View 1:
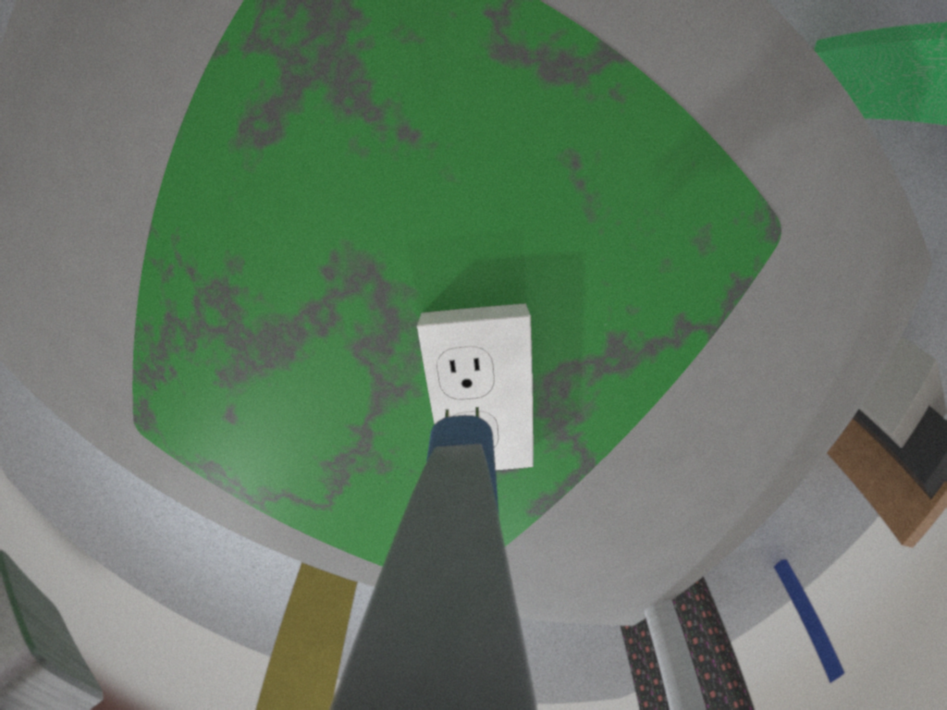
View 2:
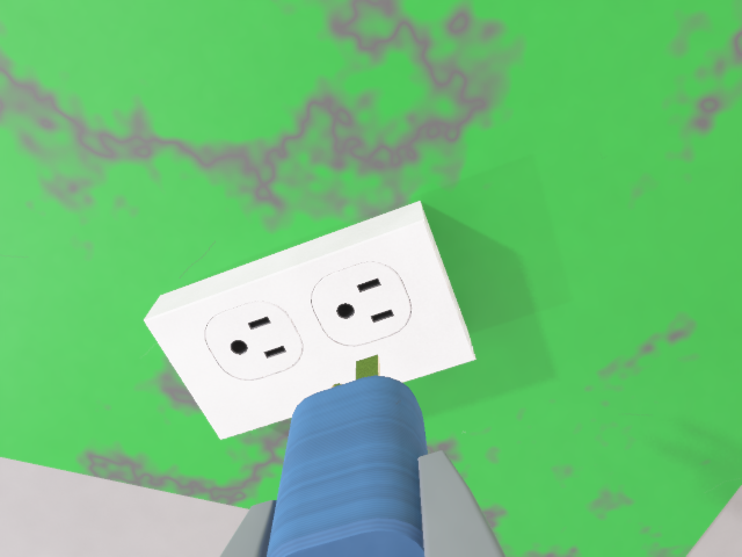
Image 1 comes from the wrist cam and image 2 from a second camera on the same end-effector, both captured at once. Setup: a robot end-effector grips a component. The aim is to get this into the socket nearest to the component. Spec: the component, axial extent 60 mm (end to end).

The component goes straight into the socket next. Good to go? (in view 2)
Yes. It's lined up and straight, so guide it straight in.
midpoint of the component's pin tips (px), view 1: (464, 423)
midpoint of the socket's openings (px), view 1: (465, 373)
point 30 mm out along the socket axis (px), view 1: (464, 405)
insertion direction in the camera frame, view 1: [0.00, -0.45, 0.90]
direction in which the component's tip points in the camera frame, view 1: [0.00, -0.44, 0.90]
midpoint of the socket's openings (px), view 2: (361, 305)
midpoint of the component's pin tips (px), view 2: (358, 382)
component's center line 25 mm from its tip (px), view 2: (357, 446)
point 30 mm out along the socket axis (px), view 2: (360, 355)
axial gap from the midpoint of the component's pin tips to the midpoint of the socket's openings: 43.4 mm
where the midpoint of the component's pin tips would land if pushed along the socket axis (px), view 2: (361, 305)
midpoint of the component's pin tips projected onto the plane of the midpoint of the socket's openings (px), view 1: (465, 374)
